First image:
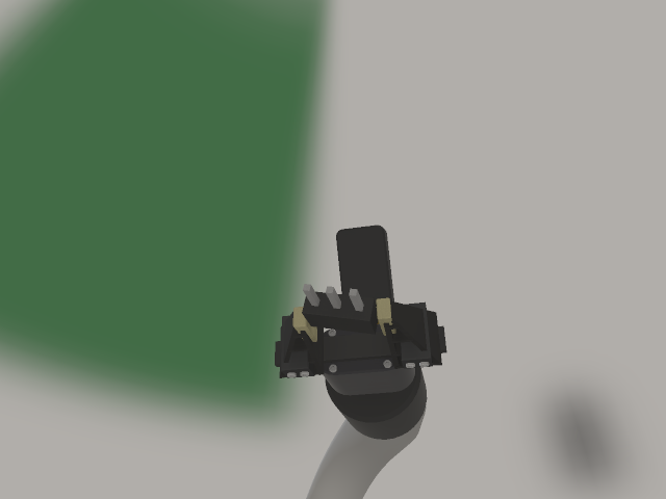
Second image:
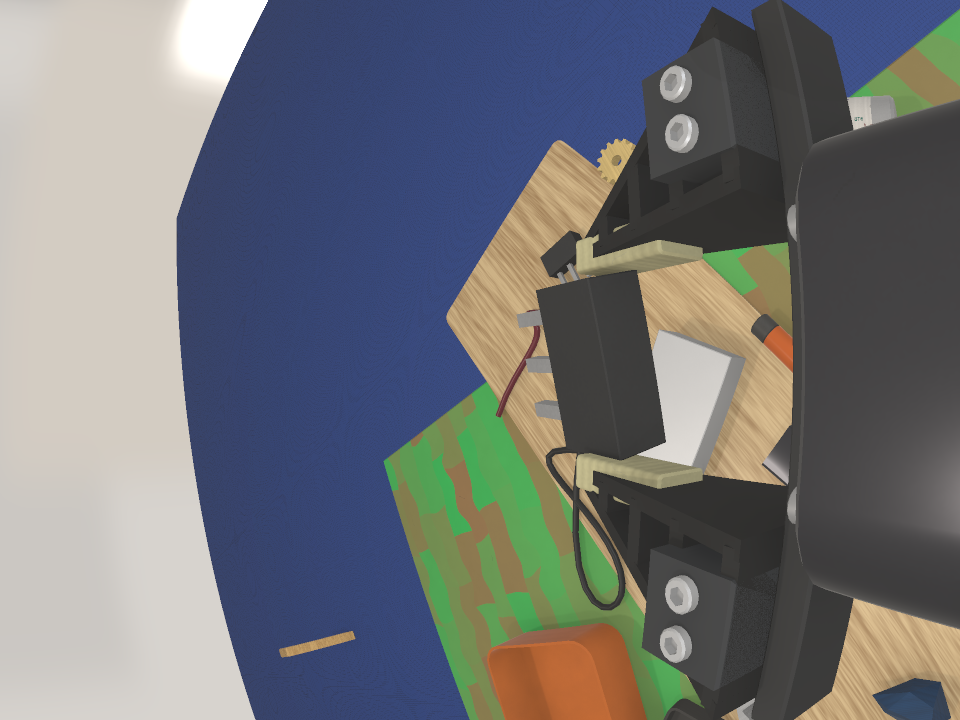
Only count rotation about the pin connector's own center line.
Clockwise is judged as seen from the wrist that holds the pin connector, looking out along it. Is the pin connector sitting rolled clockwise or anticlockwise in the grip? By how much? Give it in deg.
anticlockwise, 12.9 deg

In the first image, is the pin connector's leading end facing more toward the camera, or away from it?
toward

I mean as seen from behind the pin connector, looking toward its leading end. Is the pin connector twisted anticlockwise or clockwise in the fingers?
anticlockwise

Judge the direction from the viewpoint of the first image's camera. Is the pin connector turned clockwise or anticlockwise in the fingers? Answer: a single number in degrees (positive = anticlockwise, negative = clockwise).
-12.9

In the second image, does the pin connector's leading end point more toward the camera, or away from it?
away
